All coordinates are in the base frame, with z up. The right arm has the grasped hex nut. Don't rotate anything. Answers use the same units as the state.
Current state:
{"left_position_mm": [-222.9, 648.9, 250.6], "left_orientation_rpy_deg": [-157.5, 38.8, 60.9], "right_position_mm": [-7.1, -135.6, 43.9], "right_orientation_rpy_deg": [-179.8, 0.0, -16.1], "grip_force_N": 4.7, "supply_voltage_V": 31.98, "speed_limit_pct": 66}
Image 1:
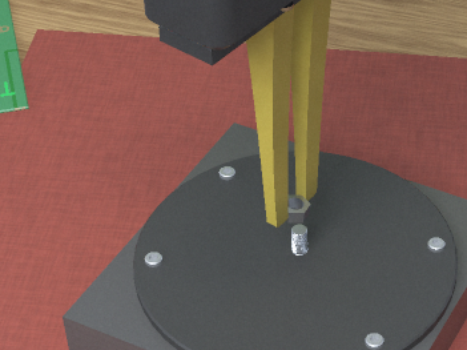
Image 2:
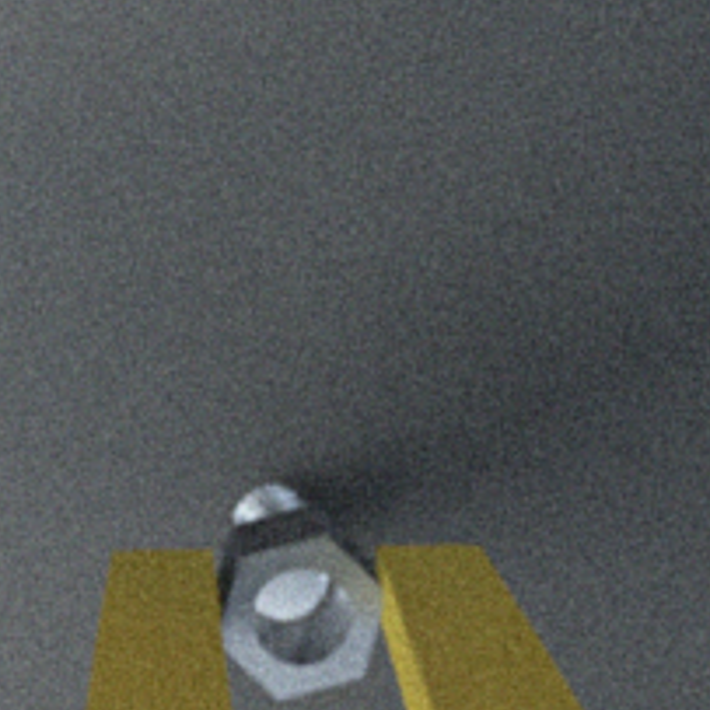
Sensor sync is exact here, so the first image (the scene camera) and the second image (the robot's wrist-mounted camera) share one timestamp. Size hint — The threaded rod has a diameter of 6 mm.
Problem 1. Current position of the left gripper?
[-222.9, 648.9, 250.6]
